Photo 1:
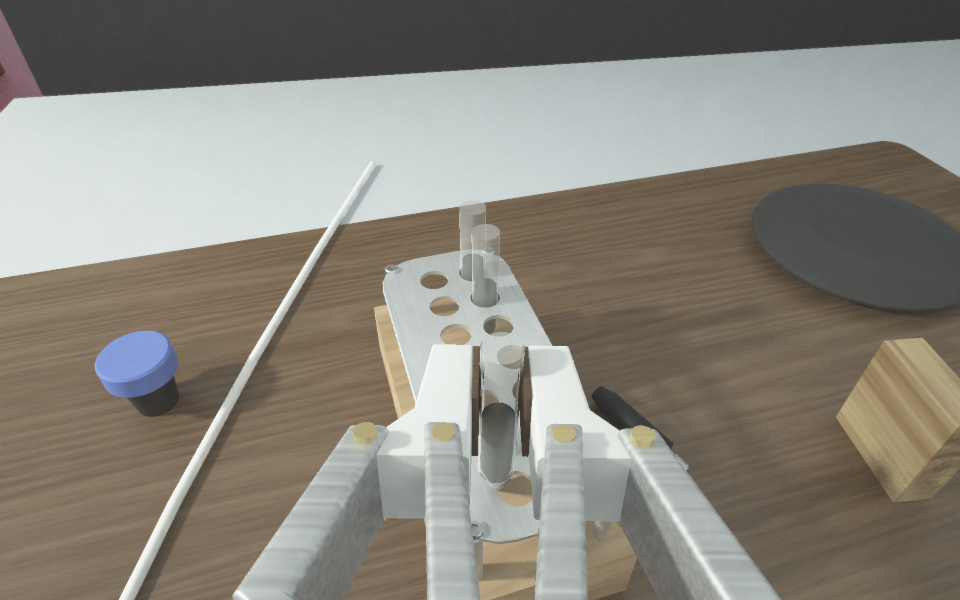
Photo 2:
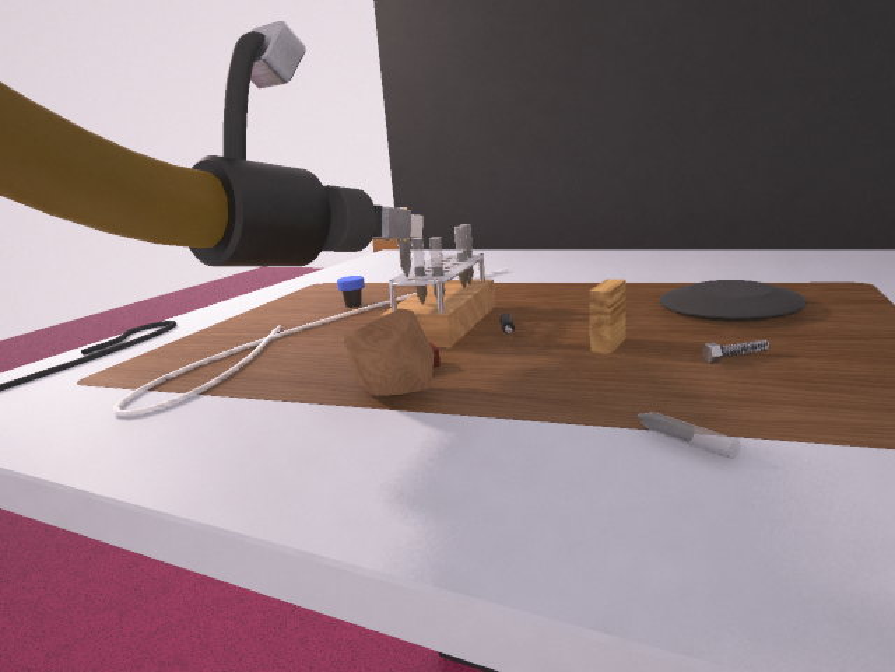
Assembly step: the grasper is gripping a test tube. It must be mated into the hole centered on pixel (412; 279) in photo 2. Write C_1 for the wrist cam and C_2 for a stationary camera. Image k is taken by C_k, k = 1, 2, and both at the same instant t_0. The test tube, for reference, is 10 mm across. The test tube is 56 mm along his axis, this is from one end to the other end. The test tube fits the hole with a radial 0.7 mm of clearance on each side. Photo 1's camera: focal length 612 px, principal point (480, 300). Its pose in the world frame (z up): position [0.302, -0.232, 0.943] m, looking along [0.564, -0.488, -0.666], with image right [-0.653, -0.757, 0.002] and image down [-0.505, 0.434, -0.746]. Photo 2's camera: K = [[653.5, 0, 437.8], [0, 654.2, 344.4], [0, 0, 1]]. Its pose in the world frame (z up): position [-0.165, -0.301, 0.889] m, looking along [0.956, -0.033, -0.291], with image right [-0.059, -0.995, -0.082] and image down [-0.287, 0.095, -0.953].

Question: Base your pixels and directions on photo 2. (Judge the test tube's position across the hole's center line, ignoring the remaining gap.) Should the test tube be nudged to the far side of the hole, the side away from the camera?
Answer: No
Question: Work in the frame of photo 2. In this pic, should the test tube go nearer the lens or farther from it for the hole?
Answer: Nearer
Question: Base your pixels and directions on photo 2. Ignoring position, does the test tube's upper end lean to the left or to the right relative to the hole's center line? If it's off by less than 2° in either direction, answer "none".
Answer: none
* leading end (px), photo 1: (494, 484)
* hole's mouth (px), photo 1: (516, 488)
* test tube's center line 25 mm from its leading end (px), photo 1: (497, 432)
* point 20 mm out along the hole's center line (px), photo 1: (519, 447)
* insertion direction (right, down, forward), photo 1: [0.00, 0.75, 0.67]
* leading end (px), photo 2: (407, 277)
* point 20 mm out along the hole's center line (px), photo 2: (410, 255)
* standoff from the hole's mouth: 1.6 mm
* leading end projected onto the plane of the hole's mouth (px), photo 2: (407, 279)
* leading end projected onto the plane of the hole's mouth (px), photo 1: (494, 487)
